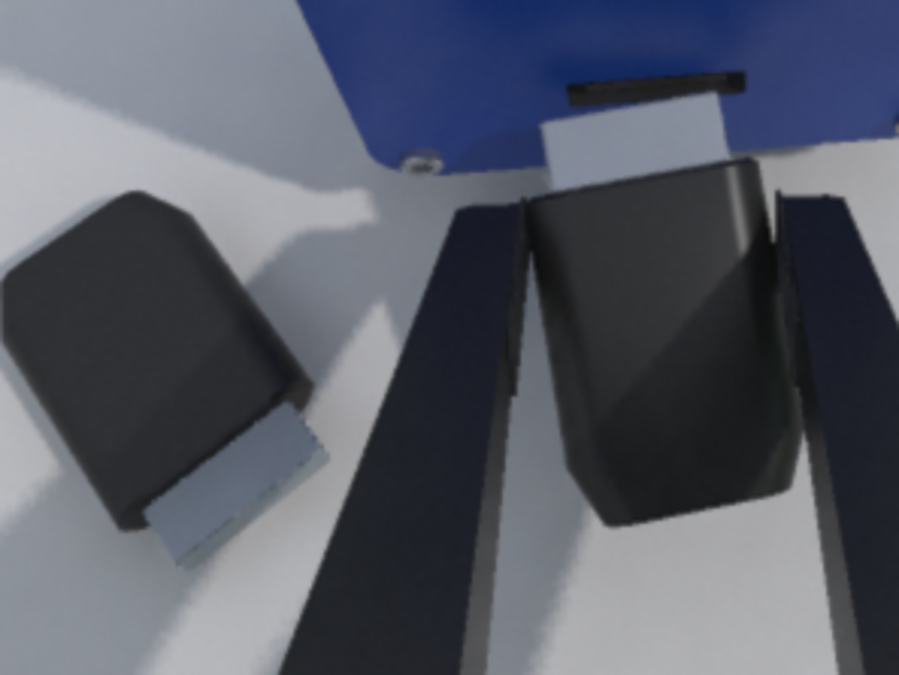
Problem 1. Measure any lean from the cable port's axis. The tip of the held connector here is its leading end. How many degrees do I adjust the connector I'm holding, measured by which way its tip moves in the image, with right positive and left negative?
6°
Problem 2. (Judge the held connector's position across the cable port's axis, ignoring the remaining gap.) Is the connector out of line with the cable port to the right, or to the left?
left
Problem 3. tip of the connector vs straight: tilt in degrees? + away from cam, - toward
-23°
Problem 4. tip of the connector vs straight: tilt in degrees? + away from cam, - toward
-23°
